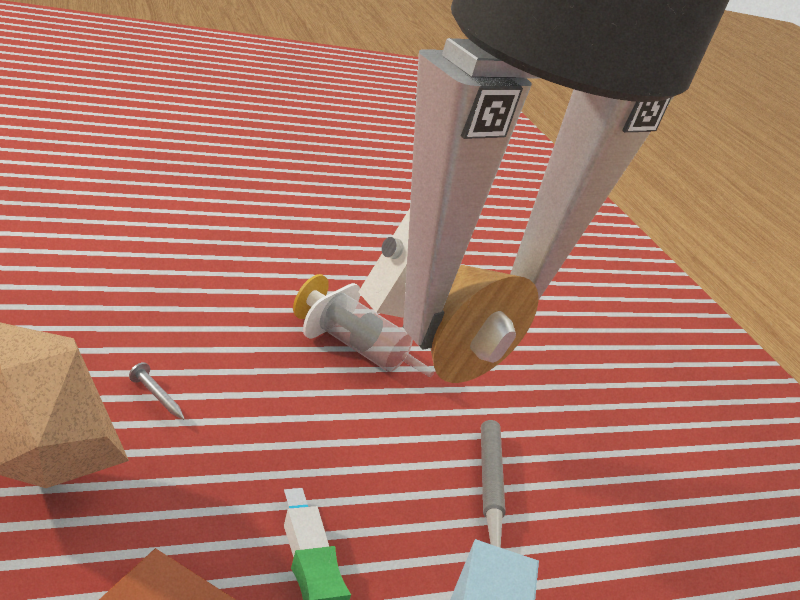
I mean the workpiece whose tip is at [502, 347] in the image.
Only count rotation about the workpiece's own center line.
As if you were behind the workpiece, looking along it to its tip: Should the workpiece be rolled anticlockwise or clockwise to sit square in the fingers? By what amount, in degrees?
20° clockwise
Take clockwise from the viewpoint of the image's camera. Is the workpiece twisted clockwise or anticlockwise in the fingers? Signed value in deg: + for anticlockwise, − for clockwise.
-20
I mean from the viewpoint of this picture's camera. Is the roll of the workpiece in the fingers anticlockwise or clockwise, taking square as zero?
Clockwise
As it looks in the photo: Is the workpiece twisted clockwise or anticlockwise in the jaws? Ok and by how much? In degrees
20° clockwise
